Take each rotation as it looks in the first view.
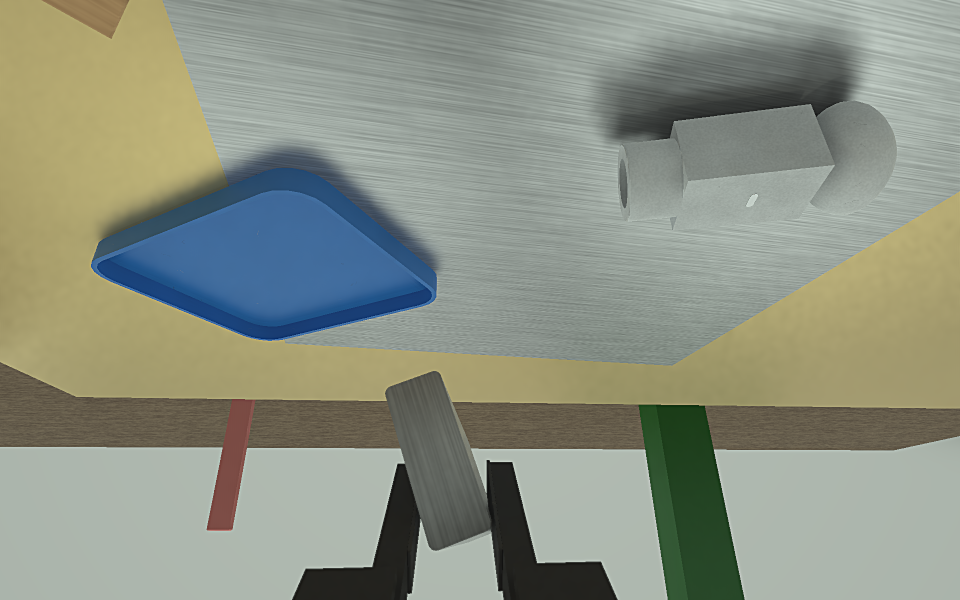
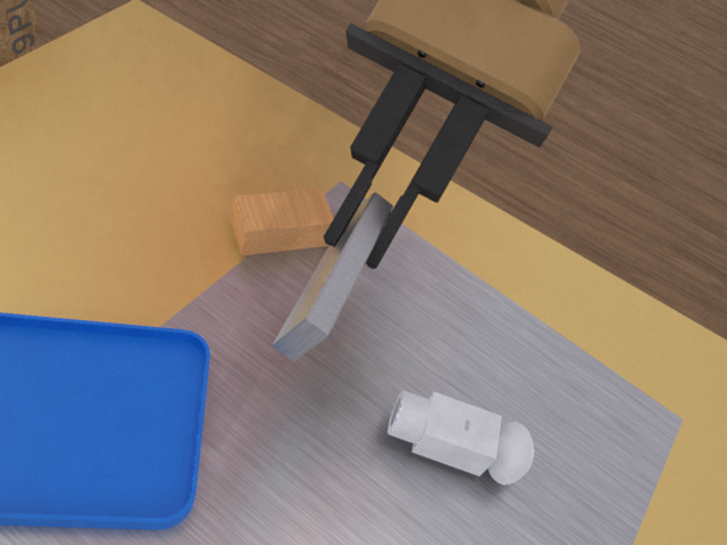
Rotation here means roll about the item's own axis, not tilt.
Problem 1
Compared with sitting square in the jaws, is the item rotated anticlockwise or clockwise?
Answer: Anticlockwise
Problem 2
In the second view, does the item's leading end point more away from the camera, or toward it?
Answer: Toward
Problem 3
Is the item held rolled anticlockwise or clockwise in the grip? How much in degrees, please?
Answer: Anticlockwise, 19 degrees
